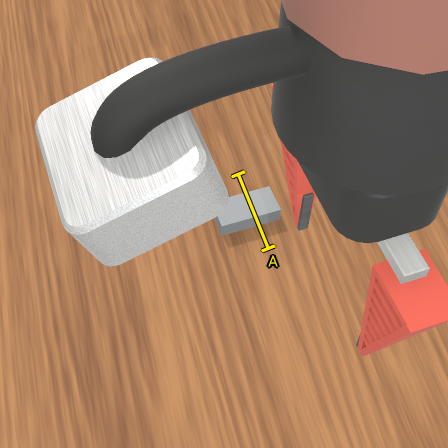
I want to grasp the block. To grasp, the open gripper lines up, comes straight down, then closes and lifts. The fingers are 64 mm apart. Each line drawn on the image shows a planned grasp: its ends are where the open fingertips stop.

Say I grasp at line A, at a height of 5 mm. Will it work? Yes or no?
Yes
